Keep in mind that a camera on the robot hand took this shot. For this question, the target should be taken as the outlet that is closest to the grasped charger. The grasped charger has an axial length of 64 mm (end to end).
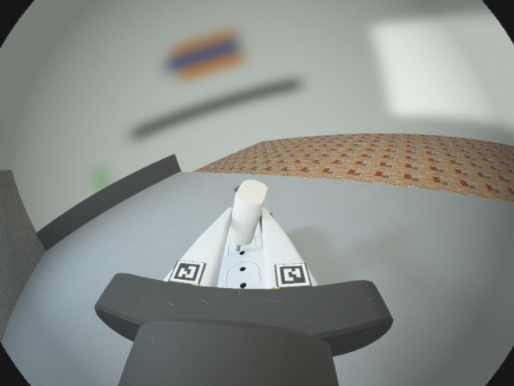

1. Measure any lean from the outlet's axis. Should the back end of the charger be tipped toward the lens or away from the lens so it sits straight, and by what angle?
Away from the lens, 18°

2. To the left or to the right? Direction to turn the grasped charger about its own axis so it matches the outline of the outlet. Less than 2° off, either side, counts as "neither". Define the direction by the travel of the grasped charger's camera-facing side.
right

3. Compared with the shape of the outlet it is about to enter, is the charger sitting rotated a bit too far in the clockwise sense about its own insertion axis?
Yes

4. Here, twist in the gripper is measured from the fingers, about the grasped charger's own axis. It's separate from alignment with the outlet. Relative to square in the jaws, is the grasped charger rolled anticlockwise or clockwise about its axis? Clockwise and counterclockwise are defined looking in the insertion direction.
clockwise

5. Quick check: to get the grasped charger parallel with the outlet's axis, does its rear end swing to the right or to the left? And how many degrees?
left, 23°

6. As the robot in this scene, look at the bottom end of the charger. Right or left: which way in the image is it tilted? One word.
left
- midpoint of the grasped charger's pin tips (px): [240, 243]
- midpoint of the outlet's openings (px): [241, 246]
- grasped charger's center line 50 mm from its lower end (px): [249, 204]
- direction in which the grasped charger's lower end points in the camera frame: [-0.22, 0.83, 0.52]
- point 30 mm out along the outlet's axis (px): [232, 223]
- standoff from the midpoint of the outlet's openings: 3.3 mm
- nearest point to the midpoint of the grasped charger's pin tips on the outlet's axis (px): [240, 244]
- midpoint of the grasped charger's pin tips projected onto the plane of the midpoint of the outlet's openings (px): [241, 246]
